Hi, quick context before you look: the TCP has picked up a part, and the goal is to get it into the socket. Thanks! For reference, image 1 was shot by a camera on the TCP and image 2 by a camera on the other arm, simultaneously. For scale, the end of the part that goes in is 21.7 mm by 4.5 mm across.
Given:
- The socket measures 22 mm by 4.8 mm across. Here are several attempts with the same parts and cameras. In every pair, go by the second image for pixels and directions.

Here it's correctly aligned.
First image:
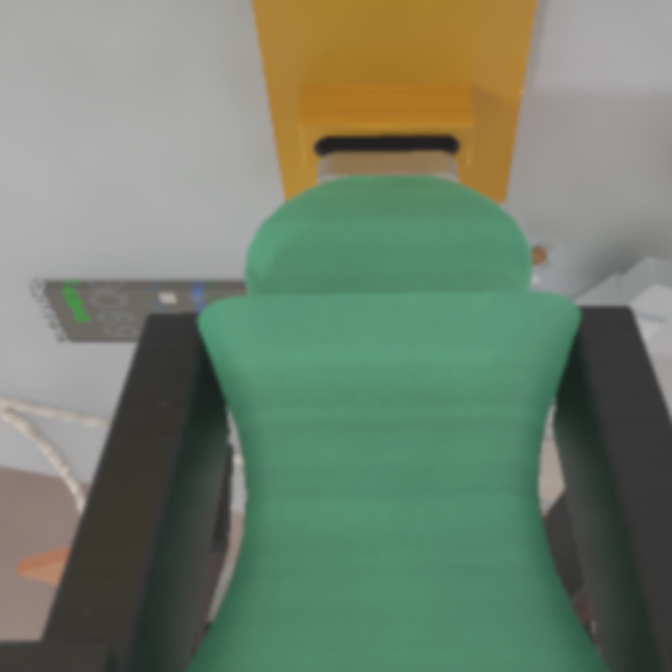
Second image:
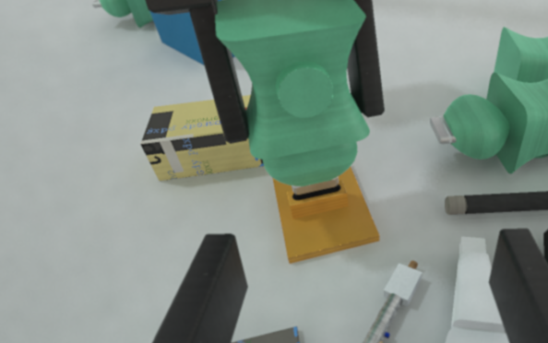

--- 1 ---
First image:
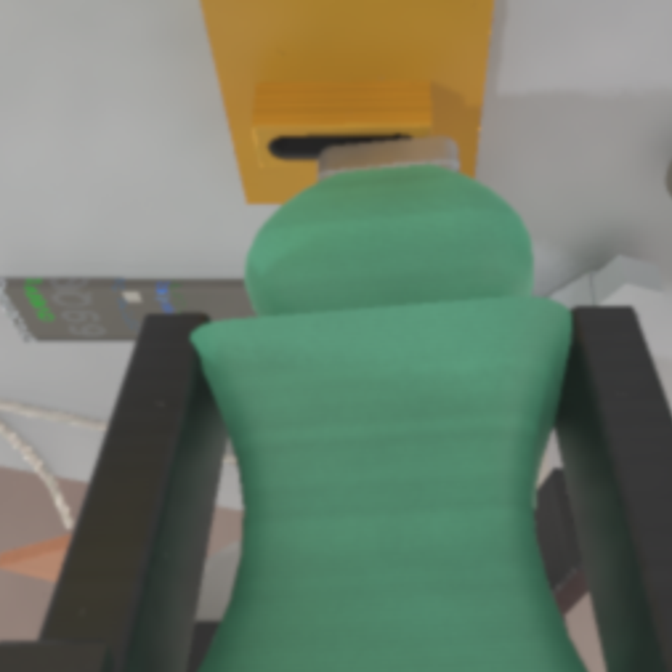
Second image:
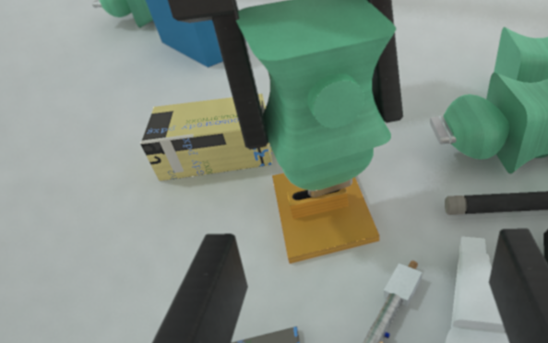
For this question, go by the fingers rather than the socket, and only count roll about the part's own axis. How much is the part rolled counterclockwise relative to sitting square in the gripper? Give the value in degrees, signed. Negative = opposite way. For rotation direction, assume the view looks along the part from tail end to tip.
8

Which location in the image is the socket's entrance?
(316, 192)

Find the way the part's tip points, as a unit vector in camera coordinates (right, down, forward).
[0.00, 0.69, 0.72]

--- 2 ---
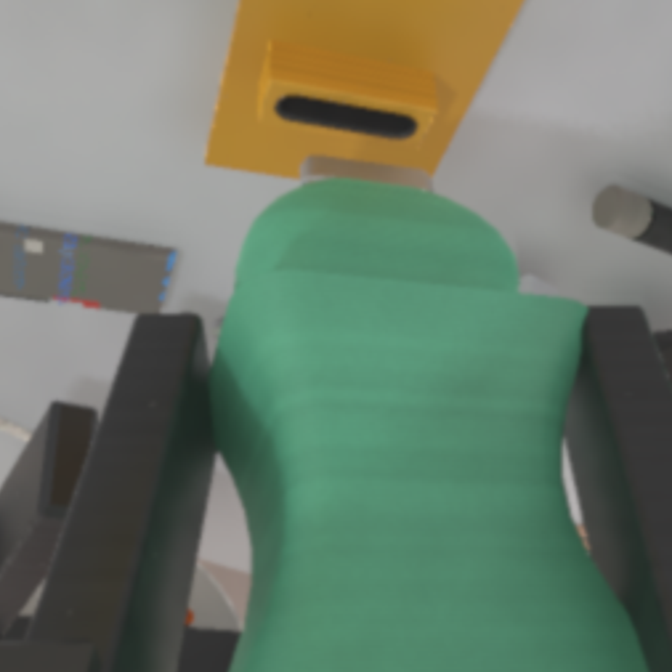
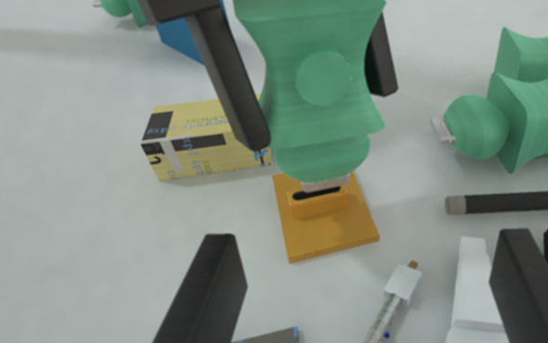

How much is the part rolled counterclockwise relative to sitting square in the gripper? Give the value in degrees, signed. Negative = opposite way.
-17

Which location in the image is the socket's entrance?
(316, 192)

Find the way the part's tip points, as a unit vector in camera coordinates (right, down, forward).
[0.01, 0.77, 0.64]

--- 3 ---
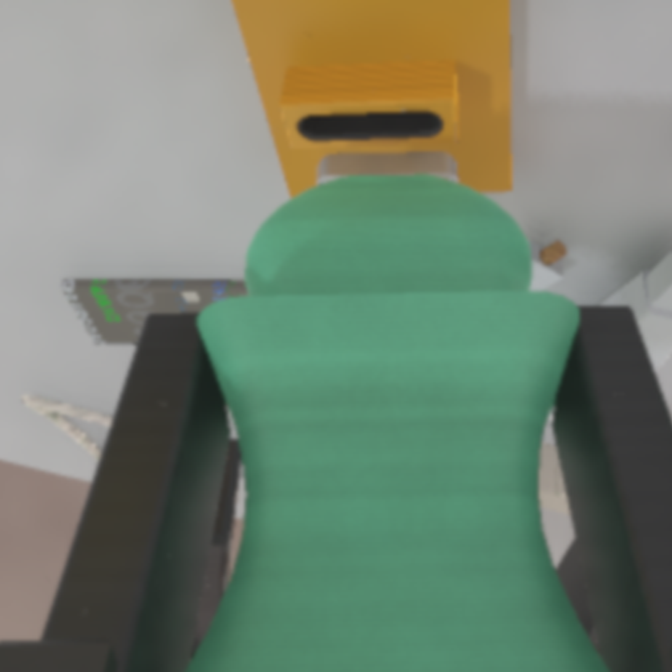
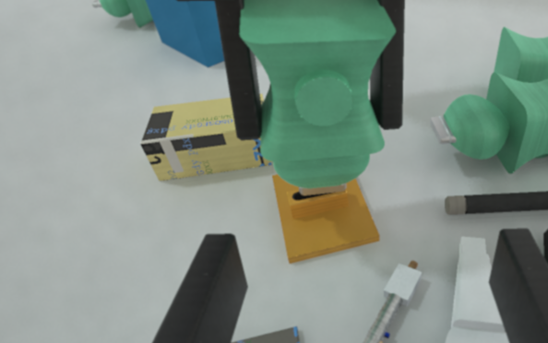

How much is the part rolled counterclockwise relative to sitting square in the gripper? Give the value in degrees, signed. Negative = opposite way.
0

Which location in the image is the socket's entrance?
(316, 192)

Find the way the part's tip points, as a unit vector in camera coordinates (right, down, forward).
[-0.05, 0.71, 0.70]

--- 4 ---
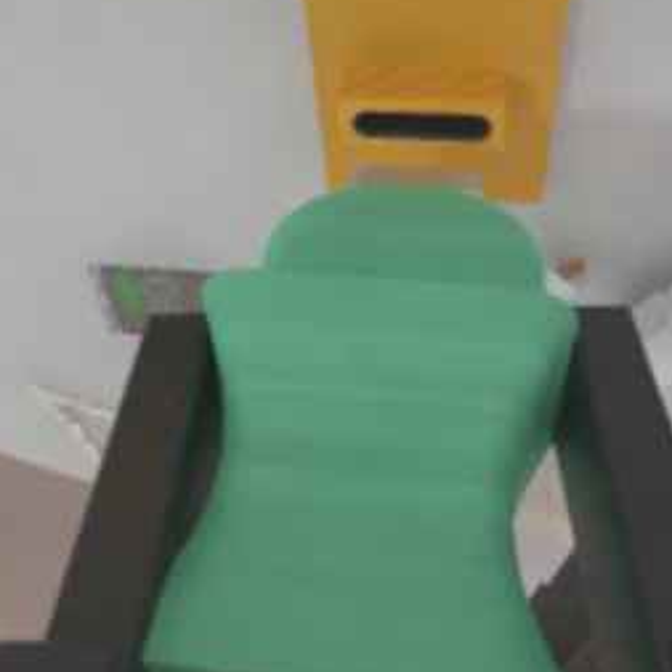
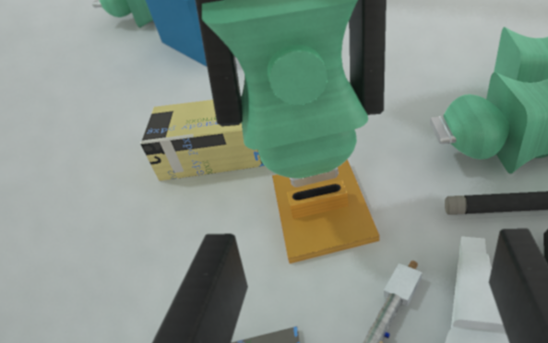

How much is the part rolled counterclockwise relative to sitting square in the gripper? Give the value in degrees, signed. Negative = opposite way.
2

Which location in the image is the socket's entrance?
(316, 192)

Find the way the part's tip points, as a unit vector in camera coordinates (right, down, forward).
[0.06, 0.73, 0.69]
